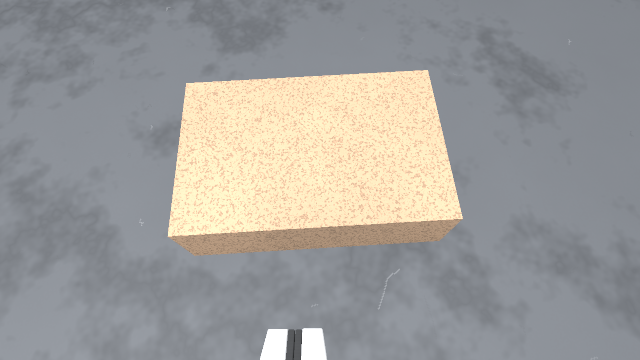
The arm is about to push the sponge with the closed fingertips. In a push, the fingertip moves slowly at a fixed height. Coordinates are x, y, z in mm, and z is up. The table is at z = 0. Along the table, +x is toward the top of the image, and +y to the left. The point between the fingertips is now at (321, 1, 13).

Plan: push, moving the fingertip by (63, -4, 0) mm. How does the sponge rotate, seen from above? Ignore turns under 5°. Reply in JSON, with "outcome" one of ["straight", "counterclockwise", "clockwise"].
{"outcome": "straight"}

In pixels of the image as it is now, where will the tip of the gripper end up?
(309, 178)

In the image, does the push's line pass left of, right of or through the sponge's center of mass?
Through it

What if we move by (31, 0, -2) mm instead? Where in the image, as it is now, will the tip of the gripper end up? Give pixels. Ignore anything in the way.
(298, 254)

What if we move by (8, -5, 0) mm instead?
(311, 317)

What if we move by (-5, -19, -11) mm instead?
(350, 355)

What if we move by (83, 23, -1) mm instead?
(250, 138)
